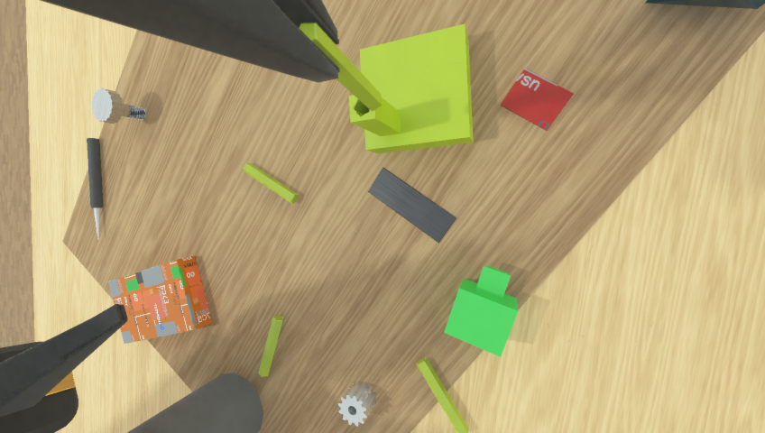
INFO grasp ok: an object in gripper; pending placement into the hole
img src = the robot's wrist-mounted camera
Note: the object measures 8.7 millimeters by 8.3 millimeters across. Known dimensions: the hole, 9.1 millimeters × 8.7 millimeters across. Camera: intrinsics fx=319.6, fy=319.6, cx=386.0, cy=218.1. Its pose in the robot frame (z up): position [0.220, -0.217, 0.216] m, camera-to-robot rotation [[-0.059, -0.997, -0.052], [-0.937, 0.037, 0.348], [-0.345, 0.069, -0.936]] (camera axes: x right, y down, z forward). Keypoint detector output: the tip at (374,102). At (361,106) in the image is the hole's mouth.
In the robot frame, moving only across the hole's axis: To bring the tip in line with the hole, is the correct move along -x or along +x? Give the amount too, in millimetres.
2.3 mm +x
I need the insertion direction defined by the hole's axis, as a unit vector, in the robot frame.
[0.00, 0.00, -1.00]
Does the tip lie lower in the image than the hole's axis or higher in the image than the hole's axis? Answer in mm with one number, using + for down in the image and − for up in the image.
+1.6
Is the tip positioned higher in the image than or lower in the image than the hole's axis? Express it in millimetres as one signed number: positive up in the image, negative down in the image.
-1.6
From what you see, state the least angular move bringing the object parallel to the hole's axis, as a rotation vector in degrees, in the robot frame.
[0, -6, 0]
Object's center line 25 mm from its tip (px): (349,77)
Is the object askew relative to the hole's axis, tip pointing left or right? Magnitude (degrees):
0°
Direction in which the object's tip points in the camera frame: [0.35, 0.04, 0.94]
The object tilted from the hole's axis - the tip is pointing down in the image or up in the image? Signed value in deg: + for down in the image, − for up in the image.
+6
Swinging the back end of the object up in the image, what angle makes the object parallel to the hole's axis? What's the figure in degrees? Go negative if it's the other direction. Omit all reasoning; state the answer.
-6
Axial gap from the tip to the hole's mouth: 11.2 mm
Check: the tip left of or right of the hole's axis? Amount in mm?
11.5 mm right
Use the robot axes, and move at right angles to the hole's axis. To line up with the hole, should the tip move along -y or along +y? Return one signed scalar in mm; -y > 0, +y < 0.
-11.4
